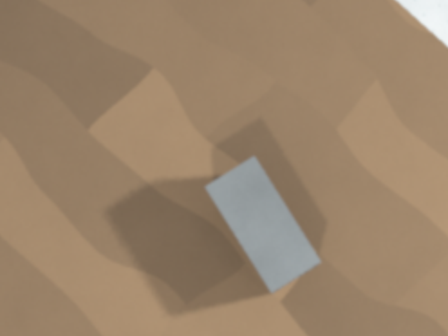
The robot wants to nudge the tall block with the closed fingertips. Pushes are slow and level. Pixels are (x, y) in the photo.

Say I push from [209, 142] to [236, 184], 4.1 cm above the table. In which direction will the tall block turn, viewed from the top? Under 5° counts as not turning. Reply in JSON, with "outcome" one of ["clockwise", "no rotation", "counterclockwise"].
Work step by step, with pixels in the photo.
In the photo, it goes mostly down.
The center of mass is at [264, 229].
The push's line passes through the center of mass.
Pushing down, through the center of mass, slides it with almost no turn.
Answer: {"outcome": "no rotation"}
